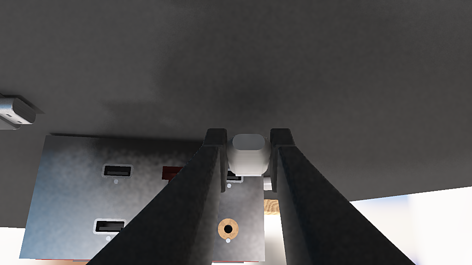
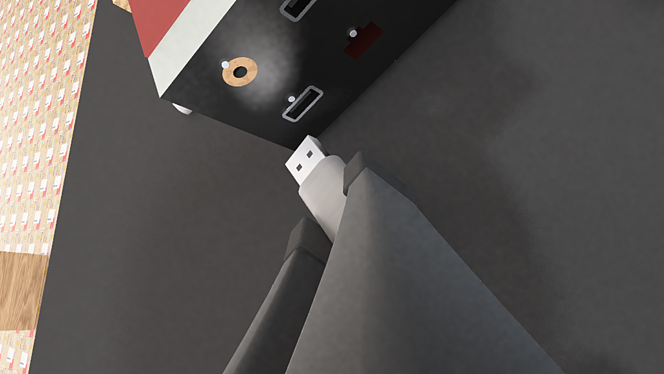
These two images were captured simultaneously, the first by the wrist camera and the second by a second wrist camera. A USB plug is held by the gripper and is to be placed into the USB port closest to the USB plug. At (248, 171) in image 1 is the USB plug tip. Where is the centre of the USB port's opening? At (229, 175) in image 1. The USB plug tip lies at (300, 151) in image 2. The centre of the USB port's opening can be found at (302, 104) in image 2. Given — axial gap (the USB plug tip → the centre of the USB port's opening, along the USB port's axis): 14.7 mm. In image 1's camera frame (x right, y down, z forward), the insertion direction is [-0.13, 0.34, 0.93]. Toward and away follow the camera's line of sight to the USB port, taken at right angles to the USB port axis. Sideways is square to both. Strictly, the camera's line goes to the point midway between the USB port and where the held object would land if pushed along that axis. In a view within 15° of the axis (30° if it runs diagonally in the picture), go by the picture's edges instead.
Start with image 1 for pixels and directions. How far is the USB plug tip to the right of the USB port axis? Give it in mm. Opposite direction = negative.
7.2
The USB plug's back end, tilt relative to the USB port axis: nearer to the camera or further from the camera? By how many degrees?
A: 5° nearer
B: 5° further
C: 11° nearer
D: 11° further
A
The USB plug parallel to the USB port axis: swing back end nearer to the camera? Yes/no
No
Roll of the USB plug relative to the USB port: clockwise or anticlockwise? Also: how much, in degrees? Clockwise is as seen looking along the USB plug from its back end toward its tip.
0°
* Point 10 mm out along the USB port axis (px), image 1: (231, 170)
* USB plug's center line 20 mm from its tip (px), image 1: (248, 160)
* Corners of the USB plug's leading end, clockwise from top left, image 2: (307, 134), (317, 138), (294, 167), (284, 164)
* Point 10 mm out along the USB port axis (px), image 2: (314, 126)
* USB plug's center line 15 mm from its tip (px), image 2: (324, 182)
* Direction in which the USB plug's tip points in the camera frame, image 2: [-0.49, -0.65, 0.58]
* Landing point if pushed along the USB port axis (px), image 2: (284, 118)
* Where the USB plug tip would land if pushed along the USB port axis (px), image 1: (243, 178)
